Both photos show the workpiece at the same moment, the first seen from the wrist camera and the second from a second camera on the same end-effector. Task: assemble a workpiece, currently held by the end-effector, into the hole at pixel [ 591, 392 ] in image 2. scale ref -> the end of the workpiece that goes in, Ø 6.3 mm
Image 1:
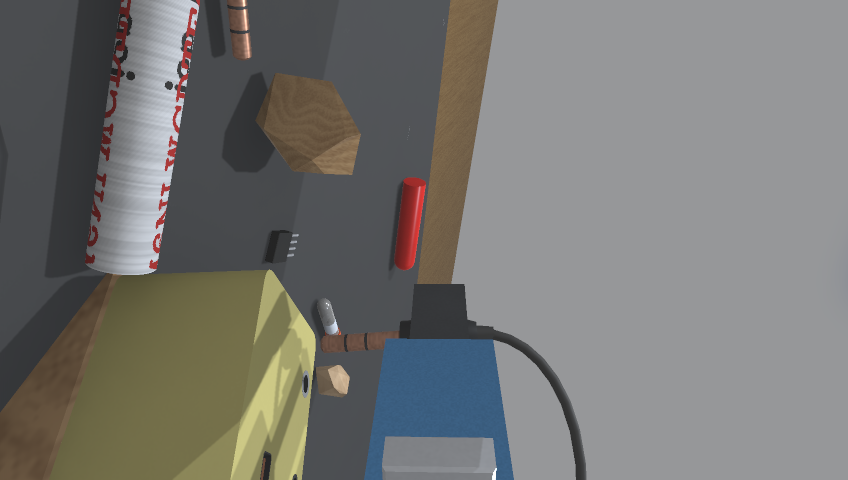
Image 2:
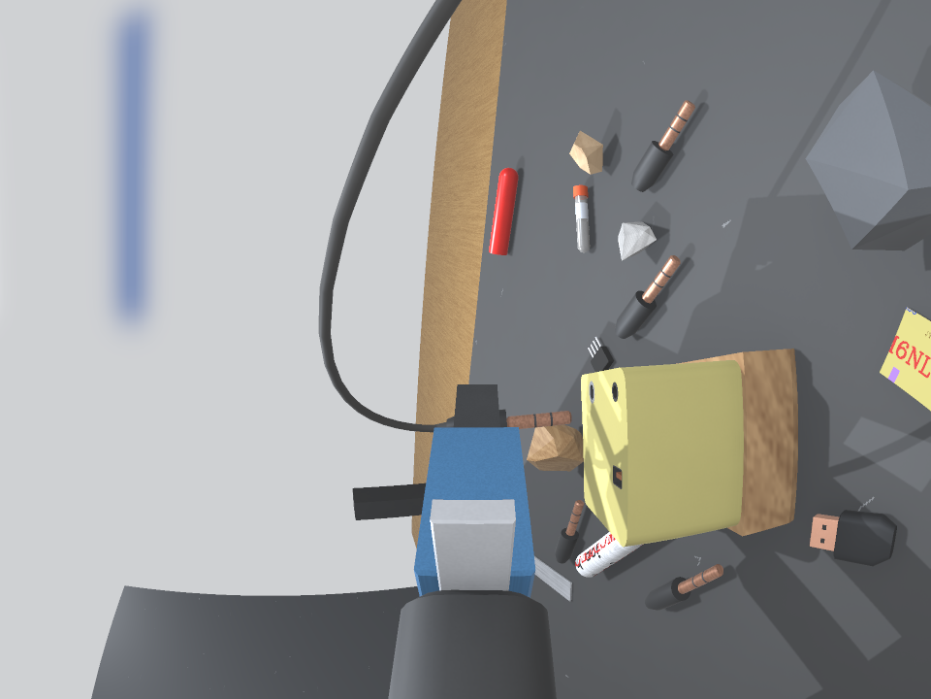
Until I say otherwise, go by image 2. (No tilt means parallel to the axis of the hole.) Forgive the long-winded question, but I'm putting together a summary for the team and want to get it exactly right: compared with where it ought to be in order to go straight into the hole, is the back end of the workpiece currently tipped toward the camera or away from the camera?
Away
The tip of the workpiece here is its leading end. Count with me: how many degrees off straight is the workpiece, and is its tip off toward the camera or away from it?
2 degrees, toward the camera.
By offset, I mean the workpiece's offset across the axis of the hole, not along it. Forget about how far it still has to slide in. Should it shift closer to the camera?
Yes
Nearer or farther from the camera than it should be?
farther
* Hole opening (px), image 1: (305, 383)
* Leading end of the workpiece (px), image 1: (322, 344)
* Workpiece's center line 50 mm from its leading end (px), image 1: (456, 335)
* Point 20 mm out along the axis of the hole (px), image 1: (358, 382)
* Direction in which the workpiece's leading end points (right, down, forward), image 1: [-0.99, 0.08, 0.07]
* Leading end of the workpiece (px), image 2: (570, 417)
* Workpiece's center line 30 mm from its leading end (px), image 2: (506, 423)
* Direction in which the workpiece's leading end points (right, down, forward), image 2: [0.99, -0.09, -0.08]
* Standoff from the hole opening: 7.8 mm
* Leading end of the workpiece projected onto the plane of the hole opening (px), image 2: (587, 415)
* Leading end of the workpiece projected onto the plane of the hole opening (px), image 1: (301, 345)
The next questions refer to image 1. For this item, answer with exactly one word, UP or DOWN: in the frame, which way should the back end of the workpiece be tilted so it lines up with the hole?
DOWN
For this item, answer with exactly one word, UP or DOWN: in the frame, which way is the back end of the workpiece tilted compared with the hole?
UP
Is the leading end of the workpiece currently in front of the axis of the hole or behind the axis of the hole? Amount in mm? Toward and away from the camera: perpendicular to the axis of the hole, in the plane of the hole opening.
In front, 7.0 mm
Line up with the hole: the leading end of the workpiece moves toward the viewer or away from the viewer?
Away
